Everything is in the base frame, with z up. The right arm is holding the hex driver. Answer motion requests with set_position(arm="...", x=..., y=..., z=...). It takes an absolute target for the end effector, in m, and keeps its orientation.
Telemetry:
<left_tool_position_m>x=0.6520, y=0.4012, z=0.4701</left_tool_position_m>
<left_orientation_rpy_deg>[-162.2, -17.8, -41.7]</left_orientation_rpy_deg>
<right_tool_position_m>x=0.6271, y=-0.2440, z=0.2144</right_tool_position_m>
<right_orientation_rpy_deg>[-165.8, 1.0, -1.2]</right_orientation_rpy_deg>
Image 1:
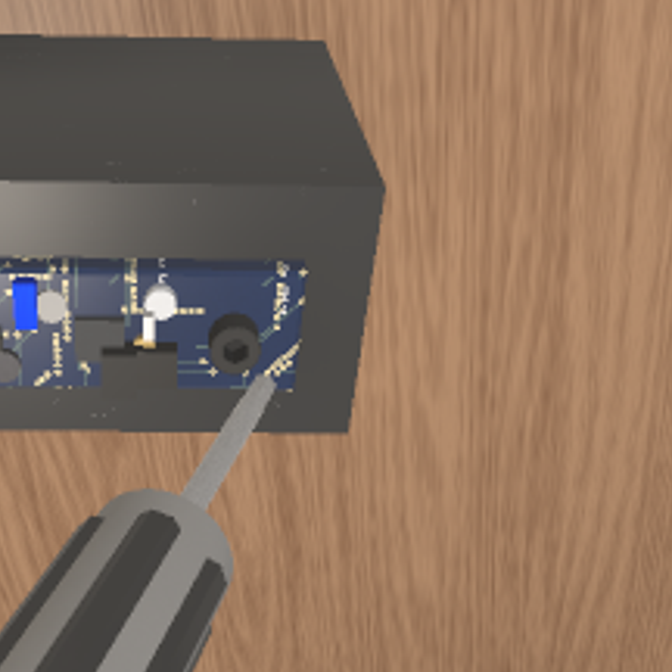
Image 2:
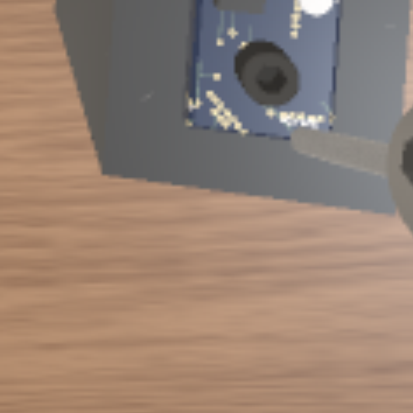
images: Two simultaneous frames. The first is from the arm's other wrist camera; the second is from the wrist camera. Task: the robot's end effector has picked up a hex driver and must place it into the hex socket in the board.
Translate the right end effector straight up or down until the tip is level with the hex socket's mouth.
set_position(arm="right", x=0.6271, y=-0.2440, z=0.1992)
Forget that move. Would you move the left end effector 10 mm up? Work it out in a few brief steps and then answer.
Now at x=0.6520, y=0.4012, z=0.4701
Move by x=0.0000, y=0.0000, z=0.0100
x: 0.6520 + 0.0000 = 0.6520
y: 0.4012 + 0.0000 = 0.4012
z: 0.4701 + 0.0100 = 0.4801
Final answer: set_position(arm="left", x=0.6520, y=0.4012, z=0.4801)
